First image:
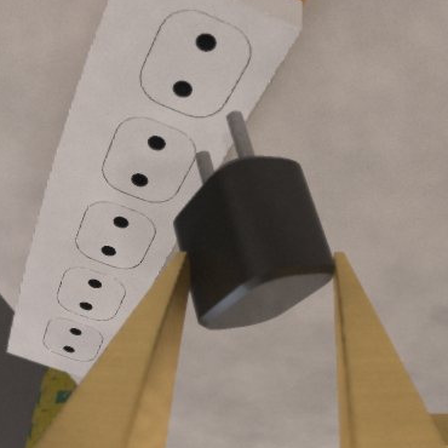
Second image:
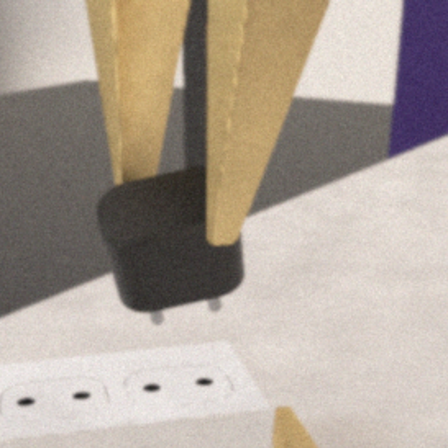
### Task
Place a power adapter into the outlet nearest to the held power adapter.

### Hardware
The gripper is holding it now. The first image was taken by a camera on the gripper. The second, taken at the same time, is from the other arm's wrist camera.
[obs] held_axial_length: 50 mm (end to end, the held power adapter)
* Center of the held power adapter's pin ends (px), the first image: (217, 134)
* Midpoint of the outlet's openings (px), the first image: (193, 66)
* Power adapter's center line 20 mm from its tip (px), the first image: (235, 198)
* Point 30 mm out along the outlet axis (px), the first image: (178, 120)
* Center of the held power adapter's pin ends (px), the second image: (186, 314)
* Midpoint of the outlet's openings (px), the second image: (178, 384)
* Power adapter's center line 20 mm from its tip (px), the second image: (179, 273)
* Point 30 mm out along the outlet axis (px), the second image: (176, 305)
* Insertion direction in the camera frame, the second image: [0.03, 0.89, 0.46]
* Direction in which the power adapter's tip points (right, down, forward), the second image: [0.13, 0.55, 0.83]
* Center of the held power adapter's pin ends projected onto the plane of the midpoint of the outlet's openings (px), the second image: (188, 399)
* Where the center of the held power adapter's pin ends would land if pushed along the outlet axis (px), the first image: (228, 77)

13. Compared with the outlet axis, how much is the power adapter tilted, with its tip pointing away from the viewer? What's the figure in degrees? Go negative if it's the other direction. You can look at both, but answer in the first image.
-18

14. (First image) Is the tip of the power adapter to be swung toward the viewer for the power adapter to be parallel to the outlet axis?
No

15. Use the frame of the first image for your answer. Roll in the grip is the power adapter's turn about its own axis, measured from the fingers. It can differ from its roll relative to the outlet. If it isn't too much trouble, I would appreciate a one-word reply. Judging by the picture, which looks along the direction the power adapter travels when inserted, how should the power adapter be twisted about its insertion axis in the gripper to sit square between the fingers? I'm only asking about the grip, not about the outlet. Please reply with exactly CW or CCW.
CCW

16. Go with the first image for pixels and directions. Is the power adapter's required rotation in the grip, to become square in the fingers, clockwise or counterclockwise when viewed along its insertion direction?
Counterclockwise

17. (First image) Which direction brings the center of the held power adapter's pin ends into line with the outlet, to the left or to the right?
Left

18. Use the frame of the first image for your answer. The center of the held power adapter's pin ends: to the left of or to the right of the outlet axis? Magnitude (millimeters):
Right, 11.4 mm

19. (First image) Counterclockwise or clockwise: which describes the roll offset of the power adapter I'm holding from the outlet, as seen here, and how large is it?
Clockwise, 3°.

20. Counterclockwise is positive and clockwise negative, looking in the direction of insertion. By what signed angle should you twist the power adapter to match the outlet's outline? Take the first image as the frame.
+3°

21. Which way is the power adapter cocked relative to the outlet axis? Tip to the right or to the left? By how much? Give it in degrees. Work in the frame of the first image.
Left, 24°
